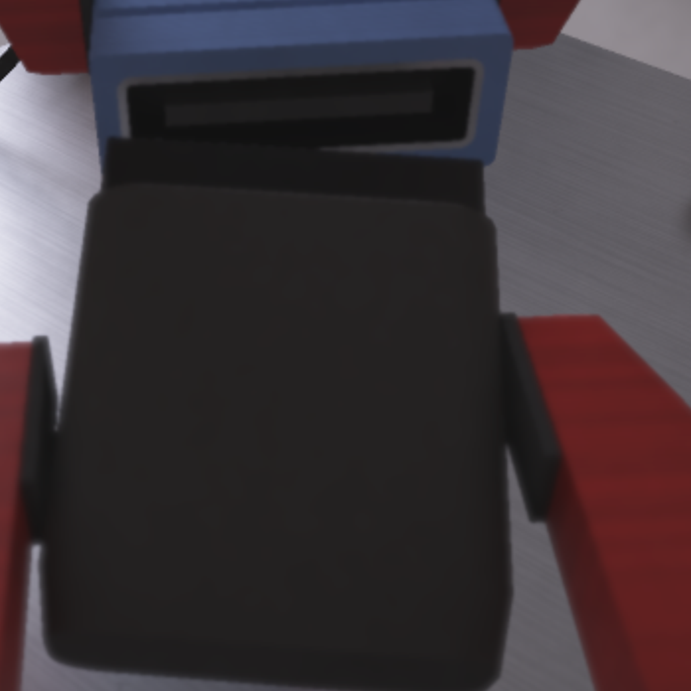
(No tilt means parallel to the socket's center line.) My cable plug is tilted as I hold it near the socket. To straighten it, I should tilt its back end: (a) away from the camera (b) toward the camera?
b
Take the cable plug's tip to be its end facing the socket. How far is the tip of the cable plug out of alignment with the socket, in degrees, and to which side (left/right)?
9.3 degrees, right
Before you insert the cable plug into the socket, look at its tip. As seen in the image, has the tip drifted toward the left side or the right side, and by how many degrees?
The right side, 9.3 degrees
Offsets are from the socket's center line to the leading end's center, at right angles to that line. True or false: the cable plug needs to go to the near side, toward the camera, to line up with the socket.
False
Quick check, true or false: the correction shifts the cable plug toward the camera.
False
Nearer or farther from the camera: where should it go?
farther
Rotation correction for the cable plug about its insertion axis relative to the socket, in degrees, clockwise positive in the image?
-3.2
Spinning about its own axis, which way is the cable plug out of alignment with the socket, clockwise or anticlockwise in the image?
It's out clockwise.
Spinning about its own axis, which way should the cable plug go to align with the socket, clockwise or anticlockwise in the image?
It should go anticlockwise.
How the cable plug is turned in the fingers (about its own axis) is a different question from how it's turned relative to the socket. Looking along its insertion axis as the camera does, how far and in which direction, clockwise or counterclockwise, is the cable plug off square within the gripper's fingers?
It's 2.1° clockwise off square in the fingers.
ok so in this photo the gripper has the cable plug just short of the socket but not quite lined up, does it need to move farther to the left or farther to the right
farther to the right
